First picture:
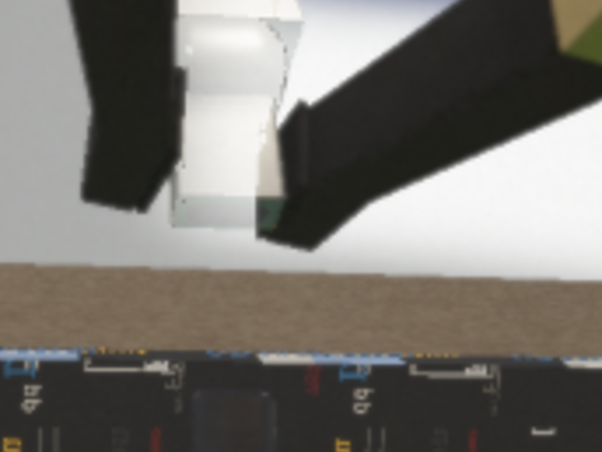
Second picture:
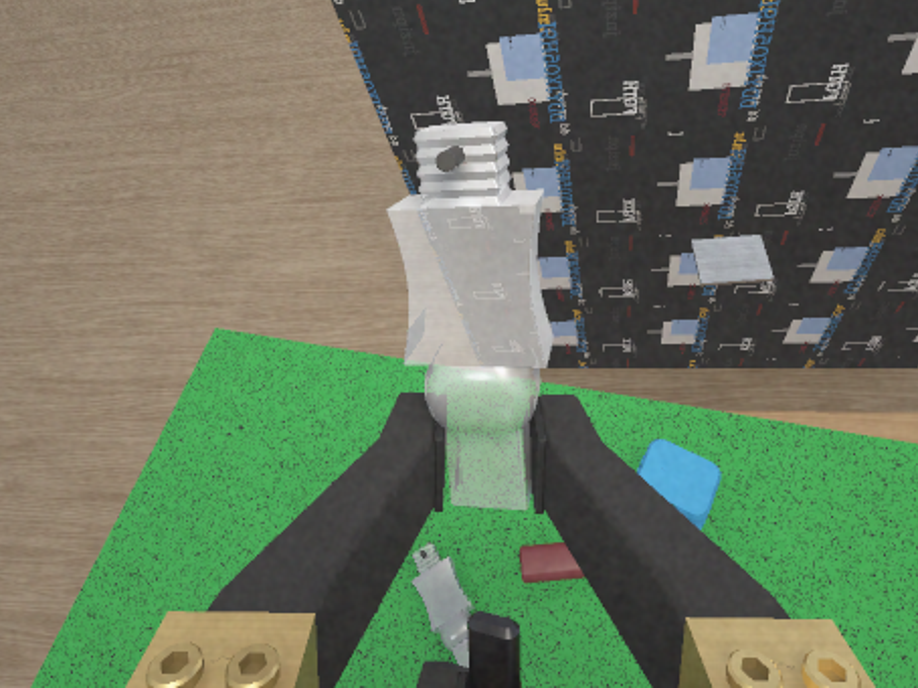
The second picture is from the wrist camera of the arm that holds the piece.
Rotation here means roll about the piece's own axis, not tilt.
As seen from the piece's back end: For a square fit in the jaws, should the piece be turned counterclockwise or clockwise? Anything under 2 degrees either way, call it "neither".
Counterclockwise
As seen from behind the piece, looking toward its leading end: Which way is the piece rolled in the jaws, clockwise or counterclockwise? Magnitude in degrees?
Clockwise, 13 degrees
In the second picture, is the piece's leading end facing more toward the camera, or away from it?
Away
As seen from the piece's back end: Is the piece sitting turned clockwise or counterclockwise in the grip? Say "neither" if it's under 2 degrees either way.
Clockwise
